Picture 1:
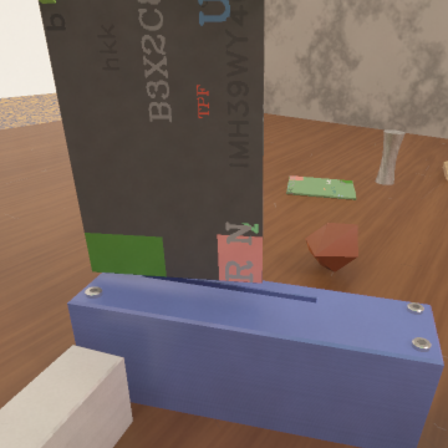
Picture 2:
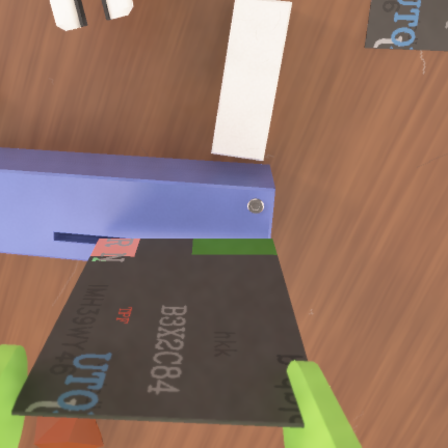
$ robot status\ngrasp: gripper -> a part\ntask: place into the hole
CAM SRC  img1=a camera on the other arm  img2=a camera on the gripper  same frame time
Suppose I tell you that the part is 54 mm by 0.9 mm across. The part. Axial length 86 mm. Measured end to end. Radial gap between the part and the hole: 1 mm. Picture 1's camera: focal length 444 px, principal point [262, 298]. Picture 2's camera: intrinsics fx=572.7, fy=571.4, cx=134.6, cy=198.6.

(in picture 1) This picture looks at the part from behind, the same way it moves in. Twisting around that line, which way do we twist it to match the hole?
Clockwise.
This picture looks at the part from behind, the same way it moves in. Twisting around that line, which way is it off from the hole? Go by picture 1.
Counterclockwise.
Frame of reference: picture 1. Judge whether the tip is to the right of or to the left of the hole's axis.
Left
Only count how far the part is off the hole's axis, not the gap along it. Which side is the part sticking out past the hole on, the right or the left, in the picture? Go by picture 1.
left
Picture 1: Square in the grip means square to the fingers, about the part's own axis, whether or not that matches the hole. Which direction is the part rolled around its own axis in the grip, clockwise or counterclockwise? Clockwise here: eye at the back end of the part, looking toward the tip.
Counterclockwise
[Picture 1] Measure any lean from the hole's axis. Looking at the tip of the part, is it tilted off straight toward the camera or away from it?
Toward
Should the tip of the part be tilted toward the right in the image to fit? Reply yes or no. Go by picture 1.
no
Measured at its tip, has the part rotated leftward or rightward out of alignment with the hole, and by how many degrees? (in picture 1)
Rightward, 2°
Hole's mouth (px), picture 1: [227, 286]
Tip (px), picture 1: [175, 277]
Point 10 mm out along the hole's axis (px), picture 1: [227, 258]
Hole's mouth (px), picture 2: [136, 243]
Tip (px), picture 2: [184, 239]
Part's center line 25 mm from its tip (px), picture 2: [180, 272]
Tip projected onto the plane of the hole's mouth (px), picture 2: [185, 236]
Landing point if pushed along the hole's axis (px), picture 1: [176, 285]
